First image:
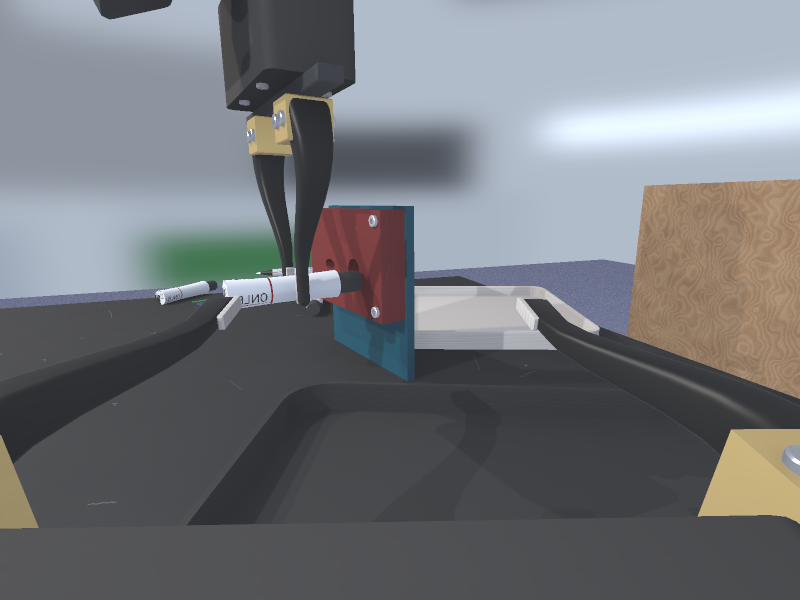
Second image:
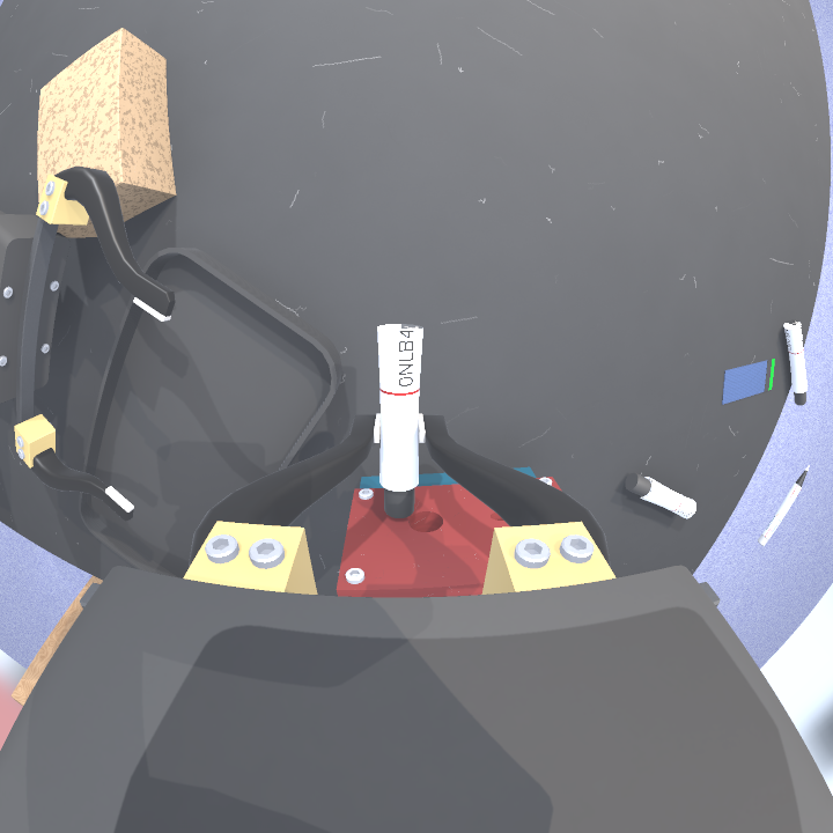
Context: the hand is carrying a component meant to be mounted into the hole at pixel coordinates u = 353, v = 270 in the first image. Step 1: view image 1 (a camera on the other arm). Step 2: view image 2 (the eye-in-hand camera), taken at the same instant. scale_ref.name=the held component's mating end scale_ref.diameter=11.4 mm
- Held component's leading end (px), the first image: [358, 281]
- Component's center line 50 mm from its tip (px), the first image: [265, 291]
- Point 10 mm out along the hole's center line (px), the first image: [337, 272]
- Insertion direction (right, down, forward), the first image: [0.82, -0.14, 0.55]
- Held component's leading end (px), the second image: [399, 509]
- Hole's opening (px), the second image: [425, 521]
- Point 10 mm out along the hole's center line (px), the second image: [425, 499]
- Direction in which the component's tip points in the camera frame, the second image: [-0.02, 0.93, 0.38]
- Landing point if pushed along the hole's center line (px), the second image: [399, 515]
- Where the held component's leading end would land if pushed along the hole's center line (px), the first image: [362, 280]

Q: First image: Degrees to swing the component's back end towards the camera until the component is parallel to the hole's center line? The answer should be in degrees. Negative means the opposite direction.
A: 3

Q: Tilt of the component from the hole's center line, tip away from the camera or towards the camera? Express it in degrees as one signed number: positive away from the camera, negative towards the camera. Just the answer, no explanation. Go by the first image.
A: -3

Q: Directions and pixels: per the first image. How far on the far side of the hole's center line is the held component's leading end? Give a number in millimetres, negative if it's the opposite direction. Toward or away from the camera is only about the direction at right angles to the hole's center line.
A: -9

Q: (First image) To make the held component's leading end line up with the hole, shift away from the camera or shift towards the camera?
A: Away

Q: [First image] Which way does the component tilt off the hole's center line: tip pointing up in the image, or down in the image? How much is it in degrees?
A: Down, 1°

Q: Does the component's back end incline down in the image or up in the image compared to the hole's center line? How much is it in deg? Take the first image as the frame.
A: Up, 1°
